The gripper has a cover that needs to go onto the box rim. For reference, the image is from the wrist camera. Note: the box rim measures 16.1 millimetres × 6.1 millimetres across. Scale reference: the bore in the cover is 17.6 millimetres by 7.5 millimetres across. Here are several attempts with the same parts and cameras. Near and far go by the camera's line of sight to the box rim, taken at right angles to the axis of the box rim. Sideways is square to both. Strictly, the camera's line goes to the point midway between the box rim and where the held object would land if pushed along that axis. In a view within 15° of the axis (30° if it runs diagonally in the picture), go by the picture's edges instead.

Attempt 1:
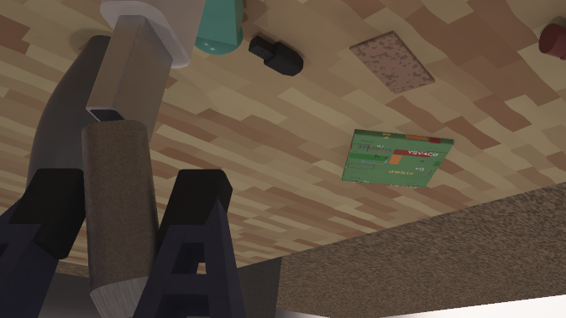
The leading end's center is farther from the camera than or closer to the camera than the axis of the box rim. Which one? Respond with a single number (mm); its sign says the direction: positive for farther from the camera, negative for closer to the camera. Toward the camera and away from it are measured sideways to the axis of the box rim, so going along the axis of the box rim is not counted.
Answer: 1.7

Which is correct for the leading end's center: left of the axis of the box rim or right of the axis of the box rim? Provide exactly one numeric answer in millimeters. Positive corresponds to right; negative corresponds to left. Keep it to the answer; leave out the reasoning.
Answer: 1.0

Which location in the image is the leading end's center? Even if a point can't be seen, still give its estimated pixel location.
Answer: (118, 148)

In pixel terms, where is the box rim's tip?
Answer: (119, 127)

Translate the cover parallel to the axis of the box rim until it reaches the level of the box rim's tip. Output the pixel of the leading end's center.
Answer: (124, 131)

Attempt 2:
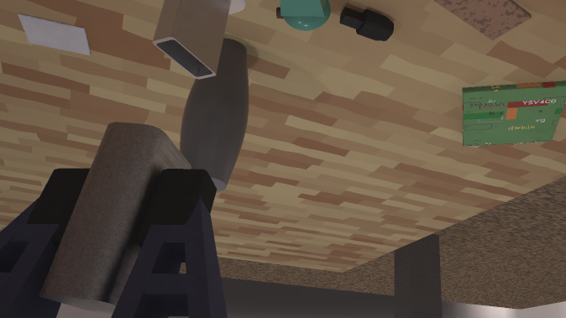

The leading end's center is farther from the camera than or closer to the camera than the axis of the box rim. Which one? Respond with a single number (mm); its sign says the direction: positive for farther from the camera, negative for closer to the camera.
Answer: -2.7

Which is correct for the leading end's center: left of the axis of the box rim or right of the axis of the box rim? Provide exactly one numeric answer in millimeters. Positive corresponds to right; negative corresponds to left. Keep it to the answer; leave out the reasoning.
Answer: -2.1

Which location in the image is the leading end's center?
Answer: (152, 147)

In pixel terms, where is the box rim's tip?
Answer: (185, 59)

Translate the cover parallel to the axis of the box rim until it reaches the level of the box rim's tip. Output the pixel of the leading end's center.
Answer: (177, 50)

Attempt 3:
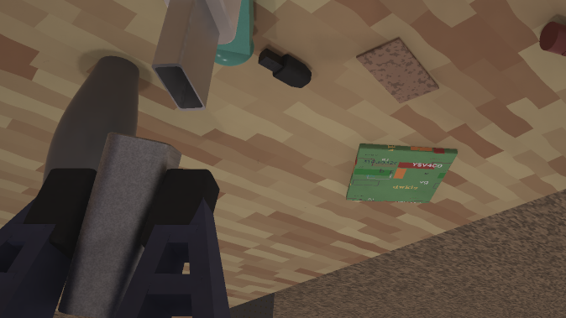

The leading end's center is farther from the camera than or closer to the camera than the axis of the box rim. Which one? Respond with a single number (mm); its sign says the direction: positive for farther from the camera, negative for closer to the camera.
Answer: 4.2

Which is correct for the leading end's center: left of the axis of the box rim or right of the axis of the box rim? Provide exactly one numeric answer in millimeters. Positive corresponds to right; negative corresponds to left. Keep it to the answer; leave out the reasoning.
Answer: -3.4

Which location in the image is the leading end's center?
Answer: (148, 143)

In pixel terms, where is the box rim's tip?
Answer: (180, 88)

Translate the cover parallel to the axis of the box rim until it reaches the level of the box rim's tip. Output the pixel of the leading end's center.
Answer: (160, 95)

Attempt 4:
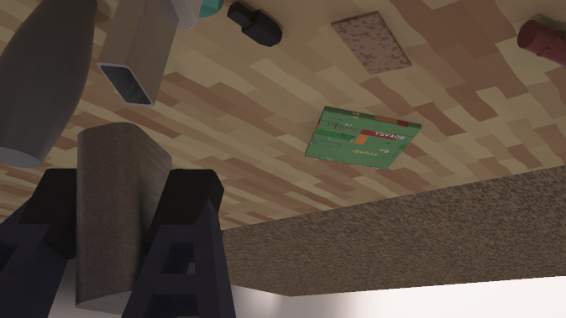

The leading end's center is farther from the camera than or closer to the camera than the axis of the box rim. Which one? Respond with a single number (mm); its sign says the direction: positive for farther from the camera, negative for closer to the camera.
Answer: 7.4

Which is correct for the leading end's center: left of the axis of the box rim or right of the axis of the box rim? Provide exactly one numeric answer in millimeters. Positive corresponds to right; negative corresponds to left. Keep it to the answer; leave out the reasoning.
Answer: 3.5

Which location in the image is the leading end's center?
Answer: (128, 147)

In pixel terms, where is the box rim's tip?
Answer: (127, 86)

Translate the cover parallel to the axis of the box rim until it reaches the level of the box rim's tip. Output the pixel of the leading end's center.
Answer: (140, 106)

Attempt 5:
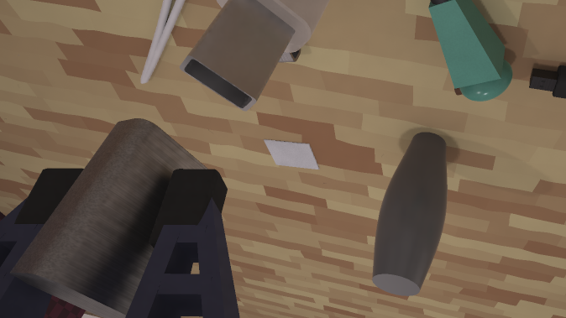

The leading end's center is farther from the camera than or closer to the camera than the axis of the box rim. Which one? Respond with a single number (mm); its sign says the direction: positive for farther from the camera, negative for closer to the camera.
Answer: 13.2

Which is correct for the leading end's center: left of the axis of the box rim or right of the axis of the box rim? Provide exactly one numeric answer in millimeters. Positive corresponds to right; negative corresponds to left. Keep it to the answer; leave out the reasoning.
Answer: -1.4

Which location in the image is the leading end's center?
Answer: (167, 151)

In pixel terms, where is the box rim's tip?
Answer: (218, 84)

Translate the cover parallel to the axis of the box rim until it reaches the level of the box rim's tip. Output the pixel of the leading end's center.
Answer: (194, 109)
